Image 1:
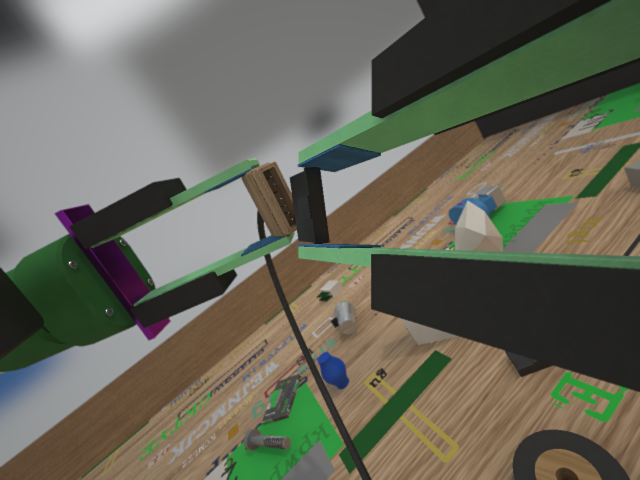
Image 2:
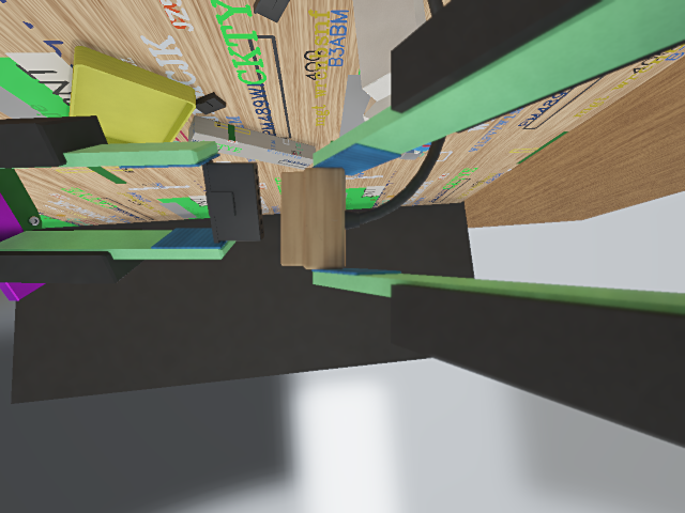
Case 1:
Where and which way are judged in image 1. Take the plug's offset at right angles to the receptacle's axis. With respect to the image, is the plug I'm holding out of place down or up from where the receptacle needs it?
down

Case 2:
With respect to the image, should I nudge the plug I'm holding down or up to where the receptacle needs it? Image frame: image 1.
up

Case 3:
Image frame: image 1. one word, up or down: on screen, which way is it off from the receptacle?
down

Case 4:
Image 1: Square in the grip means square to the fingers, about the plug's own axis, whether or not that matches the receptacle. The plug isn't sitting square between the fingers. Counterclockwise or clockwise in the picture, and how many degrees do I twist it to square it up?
Clockwise, 10°

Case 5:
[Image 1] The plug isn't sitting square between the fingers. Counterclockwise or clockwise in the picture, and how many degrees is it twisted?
Counterclockwise, 10°

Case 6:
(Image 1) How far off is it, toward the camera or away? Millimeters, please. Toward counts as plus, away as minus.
-2.7 mm

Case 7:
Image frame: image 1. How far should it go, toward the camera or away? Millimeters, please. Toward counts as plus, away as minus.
+2.7 mm

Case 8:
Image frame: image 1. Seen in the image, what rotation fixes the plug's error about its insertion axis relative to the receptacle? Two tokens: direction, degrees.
anticlockwise 20

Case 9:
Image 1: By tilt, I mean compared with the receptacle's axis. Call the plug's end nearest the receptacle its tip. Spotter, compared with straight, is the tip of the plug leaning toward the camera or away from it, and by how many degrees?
Away from the camera, 3°

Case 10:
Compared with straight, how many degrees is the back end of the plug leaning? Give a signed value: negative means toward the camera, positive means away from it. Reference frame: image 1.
-3°

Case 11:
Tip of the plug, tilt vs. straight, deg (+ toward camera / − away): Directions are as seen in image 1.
-3°
